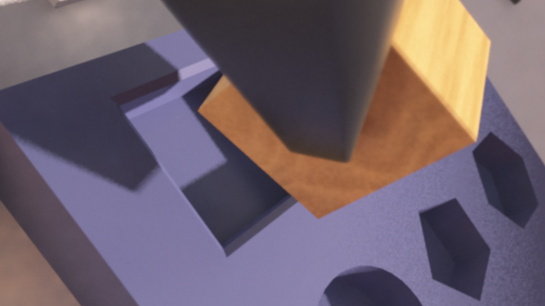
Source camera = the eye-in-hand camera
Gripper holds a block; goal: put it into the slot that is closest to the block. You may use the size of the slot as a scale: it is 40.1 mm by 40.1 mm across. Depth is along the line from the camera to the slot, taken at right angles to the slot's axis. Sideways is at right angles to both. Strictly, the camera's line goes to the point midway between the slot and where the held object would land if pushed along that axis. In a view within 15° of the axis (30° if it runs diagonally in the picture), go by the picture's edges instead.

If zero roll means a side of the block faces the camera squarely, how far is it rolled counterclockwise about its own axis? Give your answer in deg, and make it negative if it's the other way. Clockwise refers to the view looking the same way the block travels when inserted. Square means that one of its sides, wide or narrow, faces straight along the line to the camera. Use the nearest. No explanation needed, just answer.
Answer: 18.1
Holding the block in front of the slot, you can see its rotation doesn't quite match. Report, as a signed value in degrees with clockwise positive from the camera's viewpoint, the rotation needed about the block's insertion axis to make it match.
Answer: +20.7 degrees
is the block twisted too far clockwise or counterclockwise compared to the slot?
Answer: counterclockwise
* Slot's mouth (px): (234, 141)
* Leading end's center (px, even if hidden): (285, 119)
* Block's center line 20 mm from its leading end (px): (348, 77)
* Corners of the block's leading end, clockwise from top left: (258, 29), (351, 125), (315, 216), (199, 112)
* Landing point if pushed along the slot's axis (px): (238, 157)
